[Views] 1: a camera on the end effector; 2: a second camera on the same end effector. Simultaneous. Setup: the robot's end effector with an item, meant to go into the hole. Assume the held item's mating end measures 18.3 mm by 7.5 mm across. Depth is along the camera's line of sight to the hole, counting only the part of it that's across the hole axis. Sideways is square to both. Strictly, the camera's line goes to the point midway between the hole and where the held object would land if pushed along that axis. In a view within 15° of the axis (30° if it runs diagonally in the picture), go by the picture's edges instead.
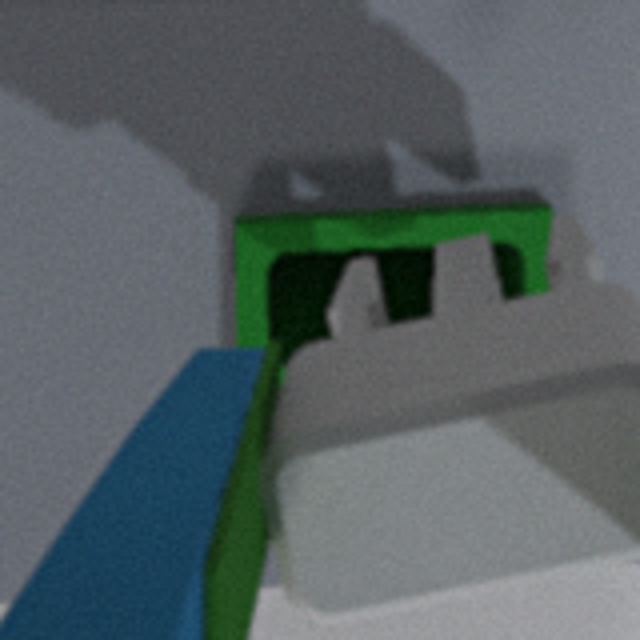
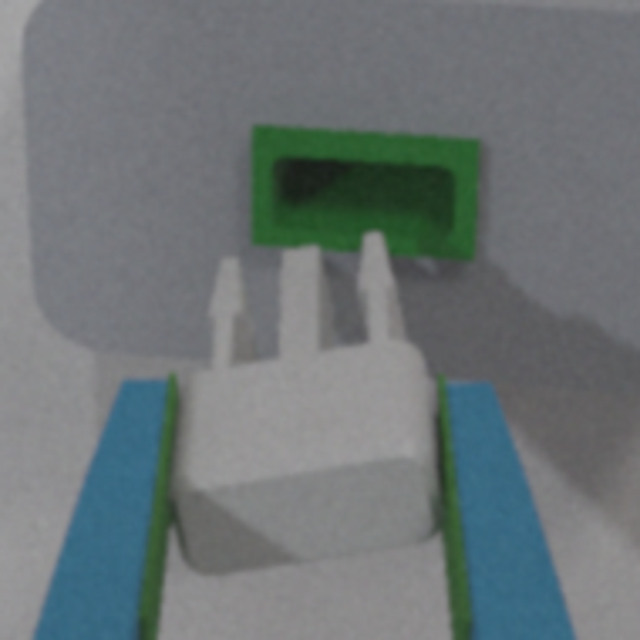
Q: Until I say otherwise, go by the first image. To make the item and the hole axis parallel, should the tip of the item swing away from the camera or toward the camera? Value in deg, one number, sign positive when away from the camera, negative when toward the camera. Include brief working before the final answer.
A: If it were straight, the item would be seen about 18° from end-on
It's seen about 16° from end-on
Its tail end leans 18 - 16 = 2° toward the camera, so its tip points away from the camera
Answer: -2
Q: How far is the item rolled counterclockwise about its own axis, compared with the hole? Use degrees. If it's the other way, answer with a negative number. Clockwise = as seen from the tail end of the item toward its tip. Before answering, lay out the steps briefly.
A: Across its tip, its midline runs from [359, 313] to [588, 264]
Matched to the hole, that would run from [356, 290] to [590, 287]
So it's rolled about 12° counterclockwise
Answer: 12
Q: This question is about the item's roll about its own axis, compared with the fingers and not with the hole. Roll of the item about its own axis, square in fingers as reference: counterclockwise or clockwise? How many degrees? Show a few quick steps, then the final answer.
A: Across its tip, its midline runs from [359, 313] to [588, 264]
Square in the fingers, that would run from [356, 290] to [590, 287]
So it's rolled about 12° counterclockwise
Answer: Counterclockwise, 12°
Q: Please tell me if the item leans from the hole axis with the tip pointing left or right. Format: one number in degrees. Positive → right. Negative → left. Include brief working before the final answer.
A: Tip at [473, 288]
30 mm back along its center line: [475, 444]
If it were straight, that would be at [543, 447]
The difference has a component of 61.9 px left
At about 17.82 px/mm, that's 61.9 / 17.82 = 3.5 mm
Its tail end leans asin(3.5 / 30) = 7° that way, so its tip points right
Answer: 7
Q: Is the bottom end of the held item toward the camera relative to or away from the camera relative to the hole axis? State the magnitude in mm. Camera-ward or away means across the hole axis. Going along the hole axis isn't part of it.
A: Toward, 2.4 mm
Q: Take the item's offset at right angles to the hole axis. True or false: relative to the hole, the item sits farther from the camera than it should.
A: False
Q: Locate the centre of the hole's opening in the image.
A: [397, 304]
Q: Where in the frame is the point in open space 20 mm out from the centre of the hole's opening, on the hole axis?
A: [426, 397]
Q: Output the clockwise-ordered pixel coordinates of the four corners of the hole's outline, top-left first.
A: [265, 252], [525, 240], [526, 355], [267, 369]
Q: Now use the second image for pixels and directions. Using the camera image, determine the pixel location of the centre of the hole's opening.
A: [362, 198]
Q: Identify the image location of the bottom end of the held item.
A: [307, 277]
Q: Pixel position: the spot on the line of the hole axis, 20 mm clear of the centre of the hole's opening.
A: [341, 294]
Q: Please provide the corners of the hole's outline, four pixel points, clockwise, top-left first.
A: [271, 154], [457, 166], [454, 241], [271, 228]
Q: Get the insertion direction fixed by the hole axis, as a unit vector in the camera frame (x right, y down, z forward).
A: [0.13, -0.33, 0.94]
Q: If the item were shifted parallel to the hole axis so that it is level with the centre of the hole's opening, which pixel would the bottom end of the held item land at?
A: [320, 229]
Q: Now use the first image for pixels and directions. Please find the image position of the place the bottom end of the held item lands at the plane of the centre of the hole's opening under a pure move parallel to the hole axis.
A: [455, 248]
